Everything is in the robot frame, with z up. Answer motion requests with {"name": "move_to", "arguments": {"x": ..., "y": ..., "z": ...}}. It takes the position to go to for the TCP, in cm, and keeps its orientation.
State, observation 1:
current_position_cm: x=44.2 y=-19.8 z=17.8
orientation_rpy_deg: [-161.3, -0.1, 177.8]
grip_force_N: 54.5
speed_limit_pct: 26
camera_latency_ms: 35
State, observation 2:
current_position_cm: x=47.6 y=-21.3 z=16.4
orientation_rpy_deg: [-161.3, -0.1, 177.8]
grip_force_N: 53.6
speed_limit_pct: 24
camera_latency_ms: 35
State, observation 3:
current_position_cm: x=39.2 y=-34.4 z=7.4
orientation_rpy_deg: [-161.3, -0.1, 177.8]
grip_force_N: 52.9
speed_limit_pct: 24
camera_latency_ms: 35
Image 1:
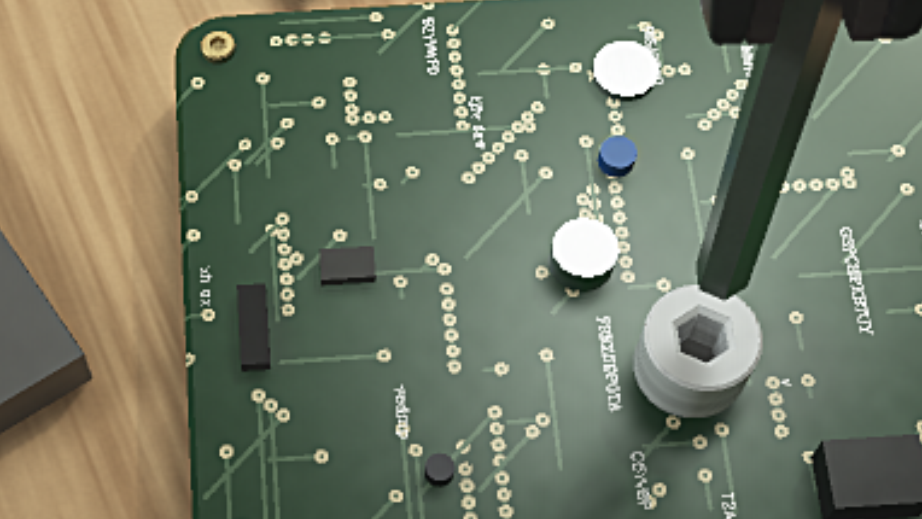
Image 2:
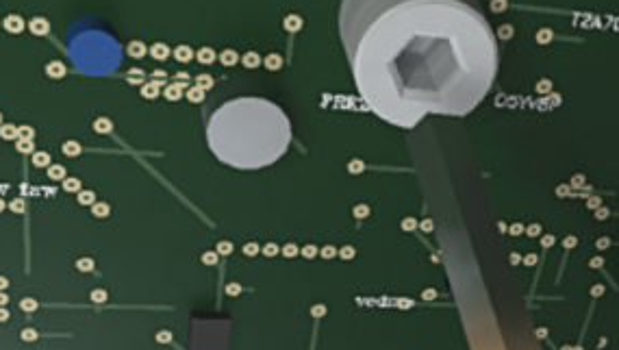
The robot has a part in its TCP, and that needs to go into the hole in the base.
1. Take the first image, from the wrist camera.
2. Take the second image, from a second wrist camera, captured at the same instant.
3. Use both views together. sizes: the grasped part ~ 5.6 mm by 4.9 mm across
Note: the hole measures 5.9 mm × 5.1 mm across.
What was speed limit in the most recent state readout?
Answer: 24%

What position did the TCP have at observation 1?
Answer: x=44.2 y=-19.8 z=17.8
